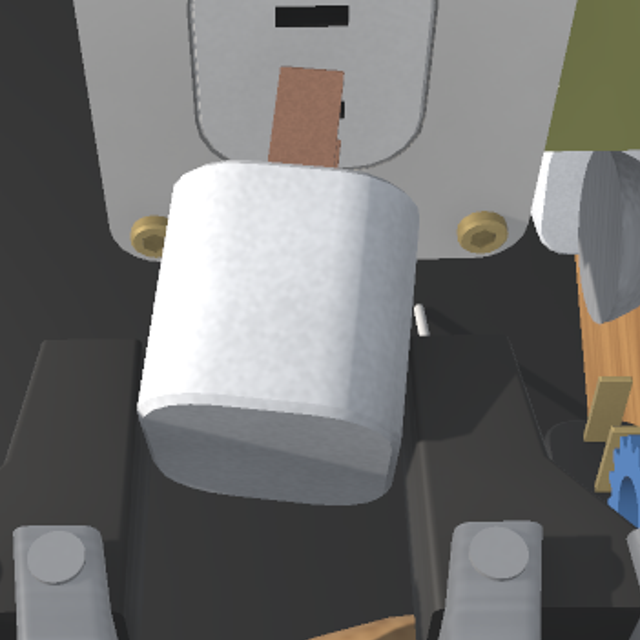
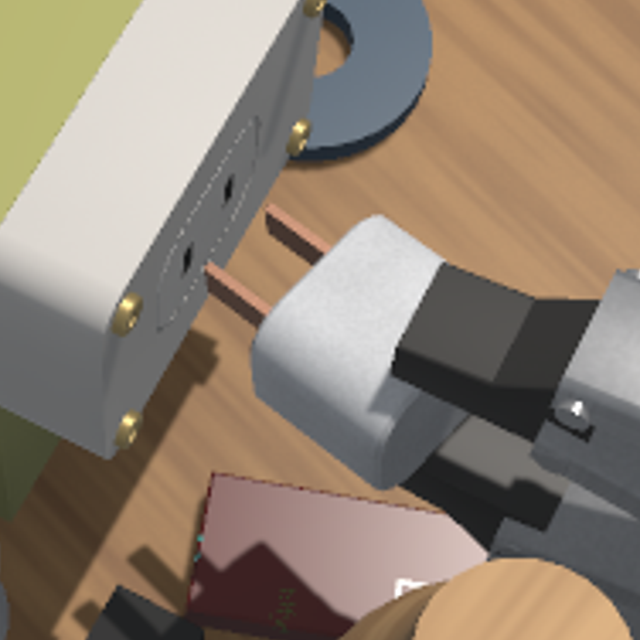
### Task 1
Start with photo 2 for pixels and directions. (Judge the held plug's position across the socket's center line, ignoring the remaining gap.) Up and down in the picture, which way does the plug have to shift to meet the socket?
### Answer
Up
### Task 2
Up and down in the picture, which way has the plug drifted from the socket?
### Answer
Down
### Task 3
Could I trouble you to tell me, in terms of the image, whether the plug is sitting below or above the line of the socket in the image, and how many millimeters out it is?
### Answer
Below, 1 mm
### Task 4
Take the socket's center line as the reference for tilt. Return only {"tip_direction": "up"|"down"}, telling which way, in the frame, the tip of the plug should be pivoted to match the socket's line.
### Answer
{"tip_direction": "down"}
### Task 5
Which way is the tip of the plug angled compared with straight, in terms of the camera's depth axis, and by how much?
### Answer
Away from the camera, 13°
